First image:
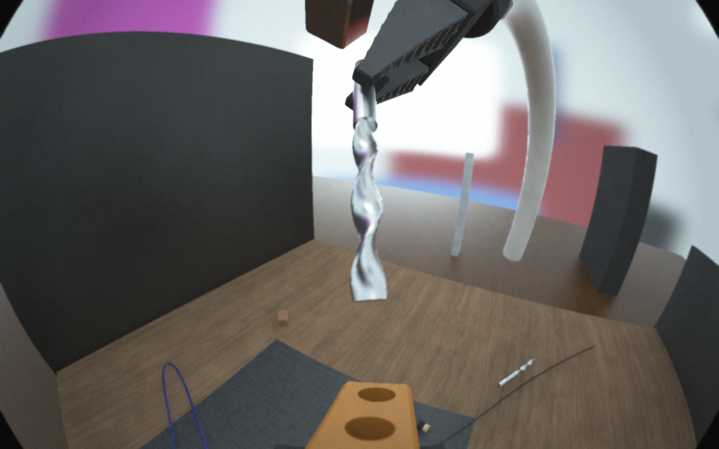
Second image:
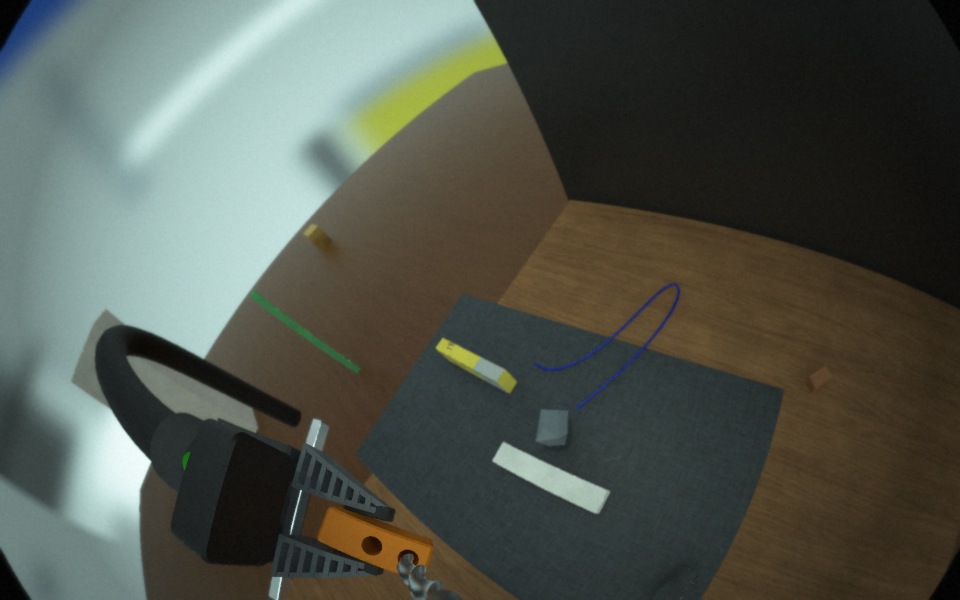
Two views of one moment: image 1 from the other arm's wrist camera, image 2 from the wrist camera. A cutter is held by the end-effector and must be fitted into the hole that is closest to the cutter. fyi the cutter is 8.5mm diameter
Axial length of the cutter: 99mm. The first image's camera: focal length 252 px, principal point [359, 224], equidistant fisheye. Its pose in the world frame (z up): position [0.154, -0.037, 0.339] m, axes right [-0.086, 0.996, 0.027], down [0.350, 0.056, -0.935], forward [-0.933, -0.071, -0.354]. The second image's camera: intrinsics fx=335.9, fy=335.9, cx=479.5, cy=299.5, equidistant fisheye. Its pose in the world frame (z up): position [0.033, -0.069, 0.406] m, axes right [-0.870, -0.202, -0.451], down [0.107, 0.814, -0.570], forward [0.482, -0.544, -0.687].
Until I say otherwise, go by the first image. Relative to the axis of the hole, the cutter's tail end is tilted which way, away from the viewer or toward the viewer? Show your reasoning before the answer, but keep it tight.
Leading end at [368, 300]
50 mm back along its center line: [365, 137]
If it were straight, that would be at [372, 114]
The difference has a component of 19.5 px away from the viewer
At about 1.94 px/mm, that's 19.5 / 1.94 = 10.1 mm
Its tail end leans asin(10.1 / 50) = 12° that way, so its leading end points toward the viewer
Final answer: away
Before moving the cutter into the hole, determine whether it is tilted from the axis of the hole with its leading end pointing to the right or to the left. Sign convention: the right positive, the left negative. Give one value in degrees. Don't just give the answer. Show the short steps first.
Leading end at [368, 300]
50 mm back along its center line: [365, 137]
If it were straight, that would be at [372, 114]
The difference has a component of 8.2 px to the left
At about 3.32 px/mm, that's 8.2 / 3.32 = 2.5 mm
Its tail end leans asin(2.5 / 50) = 3° that way, so its leading end points to the right
Final answer: 3
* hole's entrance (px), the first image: [376, 394]
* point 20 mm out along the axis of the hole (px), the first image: [380, 313]
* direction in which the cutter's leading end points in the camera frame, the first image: [0.00, 0.90, -0.44]
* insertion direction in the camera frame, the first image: [-0.03, 0.97, -0.25]
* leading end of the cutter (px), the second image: [405, 562]
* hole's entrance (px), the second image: [408, 559]
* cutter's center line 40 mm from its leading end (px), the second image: [428, 590]
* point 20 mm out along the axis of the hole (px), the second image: [404, 567]
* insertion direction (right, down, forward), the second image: [-0.14, 0.56, 0.82]
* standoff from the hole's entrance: 22.8 mm
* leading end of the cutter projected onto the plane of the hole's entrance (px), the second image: [408, 553]
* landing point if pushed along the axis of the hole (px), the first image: [365, 394]
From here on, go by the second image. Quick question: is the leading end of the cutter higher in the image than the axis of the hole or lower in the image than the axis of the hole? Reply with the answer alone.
higher
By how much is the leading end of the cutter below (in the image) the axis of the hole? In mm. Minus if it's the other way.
-2.7
